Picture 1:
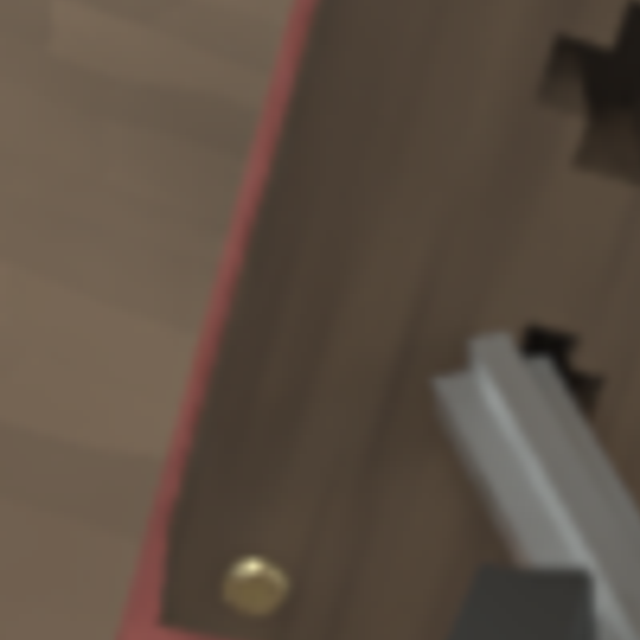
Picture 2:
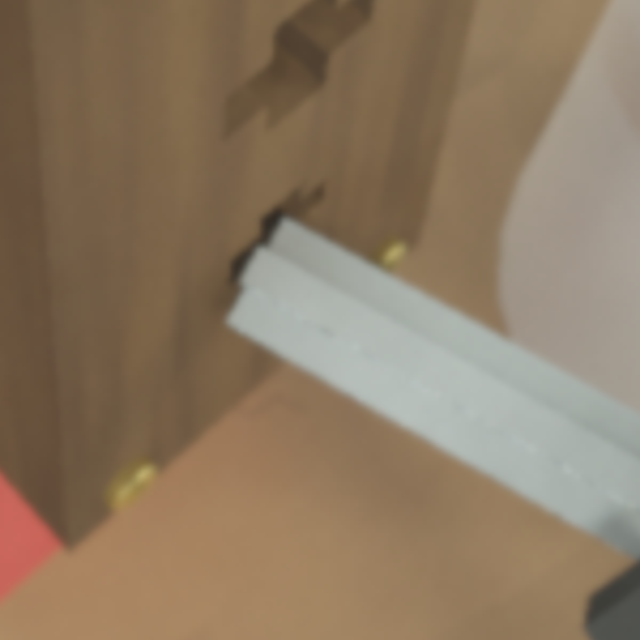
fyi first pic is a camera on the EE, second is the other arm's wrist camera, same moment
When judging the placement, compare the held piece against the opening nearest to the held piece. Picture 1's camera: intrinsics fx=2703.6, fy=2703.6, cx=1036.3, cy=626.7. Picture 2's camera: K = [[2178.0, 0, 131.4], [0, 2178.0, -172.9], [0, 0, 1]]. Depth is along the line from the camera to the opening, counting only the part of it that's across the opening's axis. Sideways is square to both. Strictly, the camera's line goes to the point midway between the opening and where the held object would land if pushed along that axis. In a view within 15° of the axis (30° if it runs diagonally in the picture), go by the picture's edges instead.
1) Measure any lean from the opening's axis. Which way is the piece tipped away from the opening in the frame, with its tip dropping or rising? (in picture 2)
dropping

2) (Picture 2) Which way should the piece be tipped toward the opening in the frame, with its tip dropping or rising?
rising

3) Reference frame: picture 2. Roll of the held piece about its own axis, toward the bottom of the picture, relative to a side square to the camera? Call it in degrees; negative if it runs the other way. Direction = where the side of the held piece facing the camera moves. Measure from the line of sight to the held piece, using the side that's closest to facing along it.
-3

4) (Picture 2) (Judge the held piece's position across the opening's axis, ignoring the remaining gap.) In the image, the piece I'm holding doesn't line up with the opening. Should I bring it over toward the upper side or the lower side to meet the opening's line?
upper

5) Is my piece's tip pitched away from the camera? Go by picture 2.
No.

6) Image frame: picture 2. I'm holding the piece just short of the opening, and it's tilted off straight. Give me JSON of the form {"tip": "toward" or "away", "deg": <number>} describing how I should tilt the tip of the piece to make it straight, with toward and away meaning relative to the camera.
{"tip": "away", "deg": 4}

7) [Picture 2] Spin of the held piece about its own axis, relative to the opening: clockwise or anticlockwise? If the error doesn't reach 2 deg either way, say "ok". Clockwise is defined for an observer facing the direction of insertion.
Anticlockwise

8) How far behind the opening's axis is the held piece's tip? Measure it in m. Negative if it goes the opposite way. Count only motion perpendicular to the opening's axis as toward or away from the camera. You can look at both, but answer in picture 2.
-0.0011

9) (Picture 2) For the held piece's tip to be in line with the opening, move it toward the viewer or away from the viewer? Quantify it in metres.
0.0011 m away
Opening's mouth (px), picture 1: (534, 385)
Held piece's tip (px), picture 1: (490, 383)
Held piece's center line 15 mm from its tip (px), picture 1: (562, 510)
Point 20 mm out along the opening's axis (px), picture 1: (551, 548)
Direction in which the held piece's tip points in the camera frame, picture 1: [-0.44, -0.60, 0.67]
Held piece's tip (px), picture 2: (259, 272)
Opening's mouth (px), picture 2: (280, 230)
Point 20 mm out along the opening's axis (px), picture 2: (503, 448)
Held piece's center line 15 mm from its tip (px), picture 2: (463, 388)
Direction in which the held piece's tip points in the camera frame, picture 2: [-0.84, -0.42, 0.34]
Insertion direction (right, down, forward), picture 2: [-0.67, -0.60, 0.44]
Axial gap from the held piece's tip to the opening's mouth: 0.0012 m
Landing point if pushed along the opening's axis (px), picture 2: (246, 259)
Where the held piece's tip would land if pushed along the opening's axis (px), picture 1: (489, 374)

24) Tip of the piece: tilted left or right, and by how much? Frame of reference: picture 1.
Left by 15°

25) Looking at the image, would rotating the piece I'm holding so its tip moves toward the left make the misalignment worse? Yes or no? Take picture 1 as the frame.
Yes
